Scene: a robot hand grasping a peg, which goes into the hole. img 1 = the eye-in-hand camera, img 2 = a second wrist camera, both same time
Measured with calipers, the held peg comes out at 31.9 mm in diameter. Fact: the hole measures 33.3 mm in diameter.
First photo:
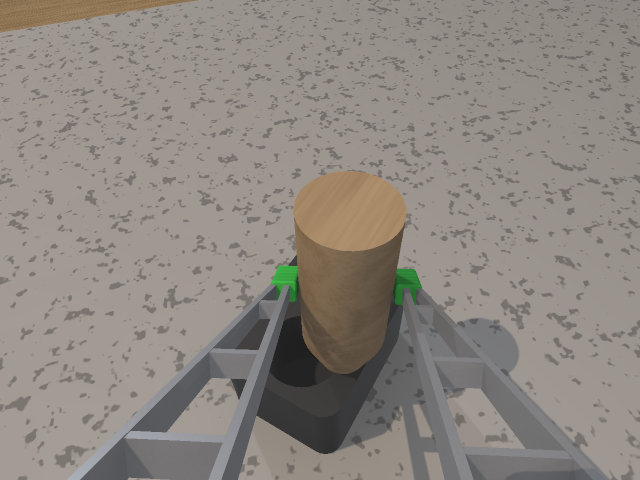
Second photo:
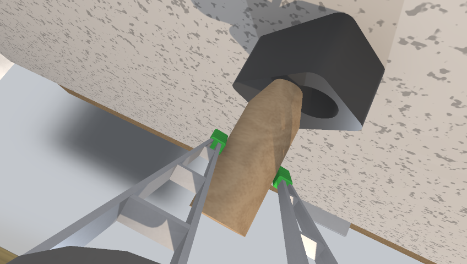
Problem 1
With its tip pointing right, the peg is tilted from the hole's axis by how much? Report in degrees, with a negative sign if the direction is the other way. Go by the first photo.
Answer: -1

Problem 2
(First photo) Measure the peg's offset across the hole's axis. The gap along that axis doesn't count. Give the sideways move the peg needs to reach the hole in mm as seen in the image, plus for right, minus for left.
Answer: -16.3 mm

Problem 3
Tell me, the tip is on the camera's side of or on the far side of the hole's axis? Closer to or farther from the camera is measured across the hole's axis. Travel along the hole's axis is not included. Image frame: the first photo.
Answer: Camera's side

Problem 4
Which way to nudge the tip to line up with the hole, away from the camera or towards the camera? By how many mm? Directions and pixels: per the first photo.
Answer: Away, 3.1 mm

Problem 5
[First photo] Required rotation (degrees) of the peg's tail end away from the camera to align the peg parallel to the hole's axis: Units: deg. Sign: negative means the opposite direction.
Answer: 0
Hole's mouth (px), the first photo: (303, 349)
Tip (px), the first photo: (342, 352)
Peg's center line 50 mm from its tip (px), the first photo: (346, 279)
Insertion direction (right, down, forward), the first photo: [0.03, 0.66, 0.75]
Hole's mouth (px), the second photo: (310, 102)
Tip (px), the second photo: (287, 89)
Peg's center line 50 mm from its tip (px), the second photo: (247, 163)
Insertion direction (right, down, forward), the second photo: [0.46, -0.84, 0.30]
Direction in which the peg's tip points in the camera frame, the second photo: [0.47, -0.83, 0.30]
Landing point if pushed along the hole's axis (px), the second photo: (288, 87)
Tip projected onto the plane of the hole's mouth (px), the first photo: (342, 354)

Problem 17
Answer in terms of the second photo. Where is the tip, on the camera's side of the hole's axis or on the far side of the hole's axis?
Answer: Camera's side

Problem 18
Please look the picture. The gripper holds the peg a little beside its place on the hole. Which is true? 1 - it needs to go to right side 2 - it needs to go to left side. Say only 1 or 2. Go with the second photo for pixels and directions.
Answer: 1

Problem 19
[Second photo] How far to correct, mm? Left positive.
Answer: -15.7 mm
